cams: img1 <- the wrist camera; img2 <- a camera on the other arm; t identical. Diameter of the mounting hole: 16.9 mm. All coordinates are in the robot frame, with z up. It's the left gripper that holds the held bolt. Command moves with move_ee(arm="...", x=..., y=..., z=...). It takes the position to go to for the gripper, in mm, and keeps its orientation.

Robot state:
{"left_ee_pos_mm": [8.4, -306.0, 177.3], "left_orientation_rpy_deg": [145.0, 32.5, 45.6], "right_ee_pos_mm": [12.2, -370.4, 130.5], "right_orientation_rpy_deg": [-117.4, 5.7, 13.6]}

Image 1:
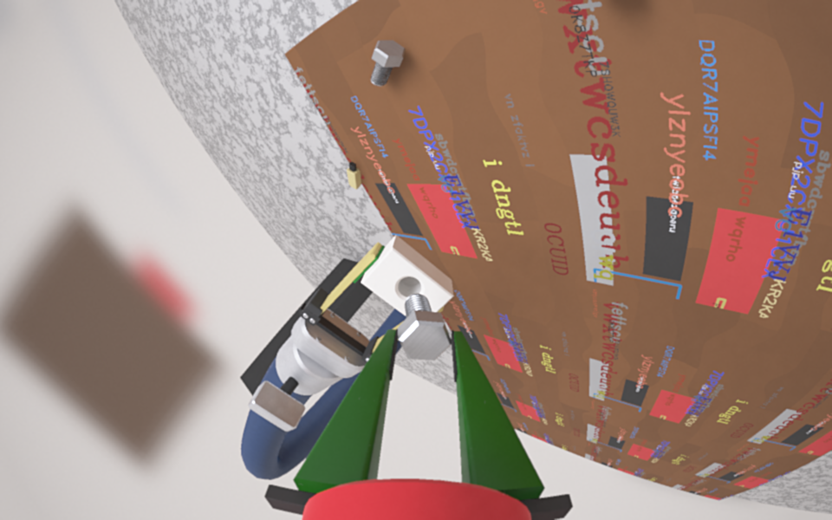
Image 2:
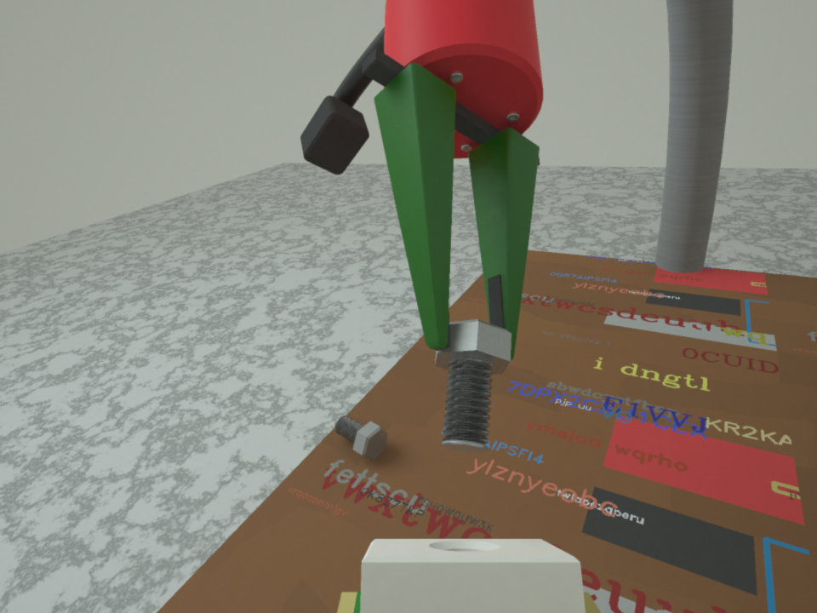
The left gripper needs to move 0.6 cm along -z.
move_ee(arm="left", x=8.4, y=-306.0, z=171.3)
